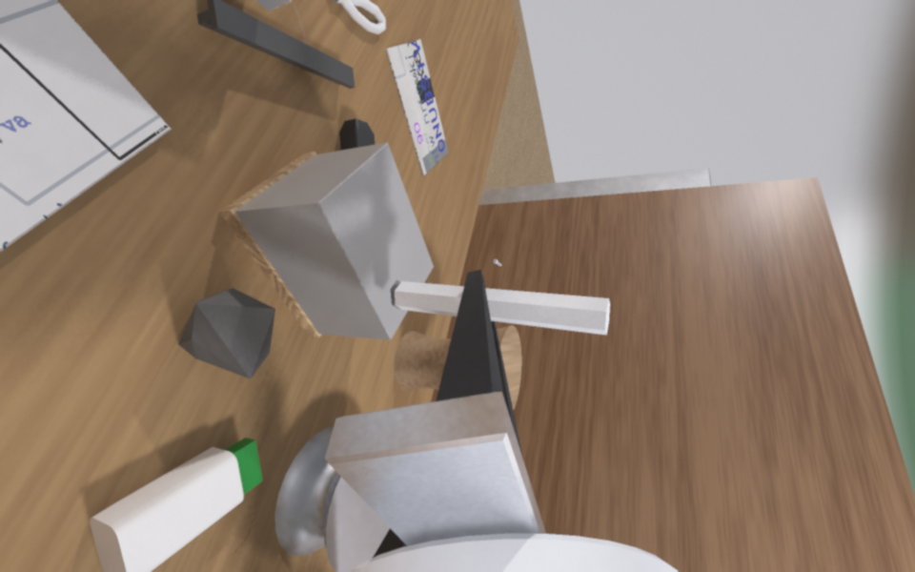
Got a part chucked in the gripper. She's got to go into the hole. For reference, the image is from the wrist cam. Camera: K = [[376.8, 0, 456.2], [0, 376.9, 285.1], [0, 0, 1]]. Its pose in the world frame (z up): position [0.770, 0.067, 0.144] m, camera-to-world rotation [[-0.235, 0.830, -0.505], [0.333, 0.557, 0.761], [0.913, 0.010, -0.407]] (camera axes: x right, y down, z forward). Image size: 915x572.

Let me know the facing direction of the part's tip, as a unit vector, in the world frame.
[-0.08, 0.00, -1.00]

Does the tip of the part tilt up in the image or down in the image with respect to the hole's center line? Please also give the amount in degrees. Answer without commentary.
Up, 4 degrees

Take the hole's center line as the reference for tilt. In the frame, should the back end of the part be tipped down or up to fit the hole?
up

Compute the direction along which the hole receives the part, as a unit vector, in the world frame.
[0.00, 0.00, -1.00]

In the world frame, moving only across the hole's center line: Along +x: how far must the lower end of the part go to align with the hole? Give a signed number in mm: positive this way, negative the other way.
-7.6

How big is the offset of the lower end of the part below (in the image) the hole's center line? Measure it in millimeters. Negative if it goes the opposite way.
0.5

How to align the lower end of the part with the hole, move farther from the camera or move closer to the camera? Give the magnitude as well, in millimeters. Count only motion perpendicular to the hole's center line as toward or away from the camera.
Farther, 13.7 mm

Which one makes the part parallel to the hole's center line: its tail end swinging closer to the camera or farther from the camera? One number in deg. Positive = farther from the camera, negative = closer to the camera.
2

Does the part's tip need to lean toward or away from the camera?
It needs to lean toward the camera.

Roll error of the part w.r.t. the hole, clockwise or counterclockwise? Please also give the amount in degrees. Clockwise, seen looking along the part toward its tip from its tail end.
0 degrees

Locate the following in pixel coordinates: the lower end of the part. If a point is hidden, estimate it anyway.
[402, 295]

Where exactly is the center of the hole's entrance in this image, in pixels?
[398, 294]

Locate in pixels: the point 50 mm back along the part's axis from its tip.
[518, 307]

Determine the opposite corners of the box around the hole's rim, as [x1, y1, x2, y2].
[390, 280, 405, 308]

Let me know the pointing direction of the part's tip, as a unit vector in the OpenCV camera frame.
[-0.89, -0.07, 0.45]

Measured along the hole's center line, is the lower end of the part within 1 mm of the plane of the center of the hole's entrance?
No

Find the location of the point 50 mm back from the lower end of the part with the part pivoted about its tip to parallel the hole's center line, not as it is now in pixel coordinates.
[520, 298]

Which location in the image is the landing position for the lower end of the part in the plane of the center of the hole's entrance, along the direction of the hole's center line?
[380, 295]

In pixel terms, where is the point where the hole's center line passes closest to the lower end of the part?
[418, 295]

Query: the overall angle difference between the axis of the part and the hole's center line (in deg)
4 degrees
